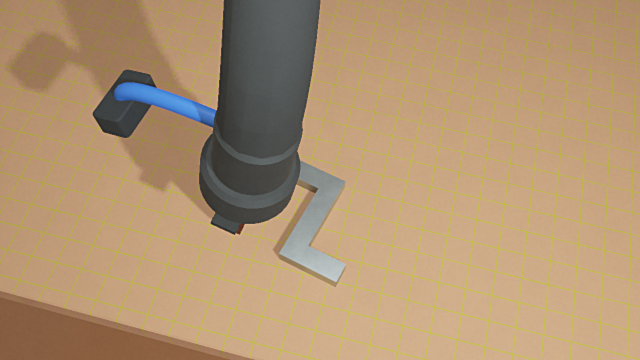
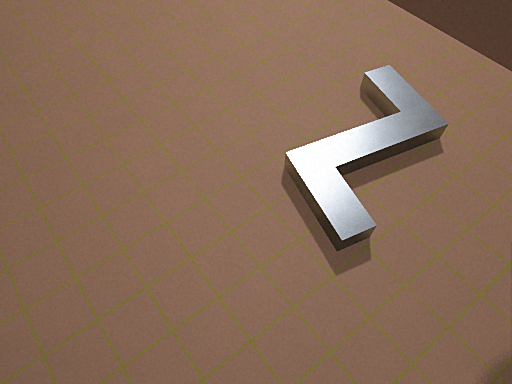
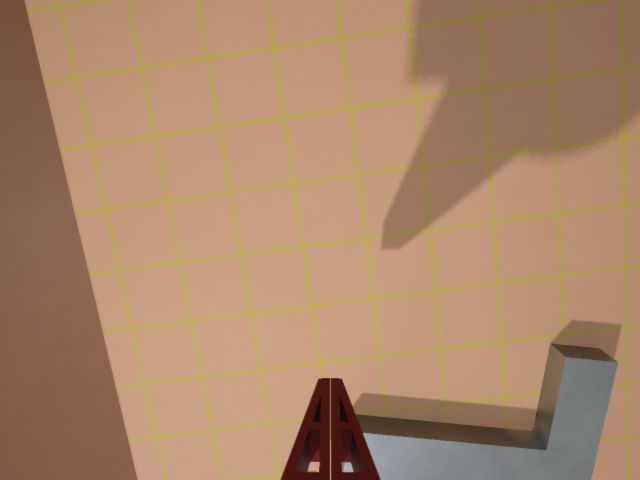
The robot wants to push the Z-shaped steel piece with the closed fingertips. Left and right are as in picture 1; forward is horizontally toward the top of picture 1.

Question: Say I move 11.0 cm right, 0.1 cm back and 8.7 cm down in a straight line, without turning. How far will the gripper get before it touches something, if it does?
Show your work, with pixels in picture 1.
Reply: Path of the gripper's tip: (236, 229) to (341, 265)
Height above the table: 5.4 cm to -3.3 cm
After 6.2 cm, a finger hits the Z-shaped steel piece at (290, 248).
Answer: About 6.2 cm
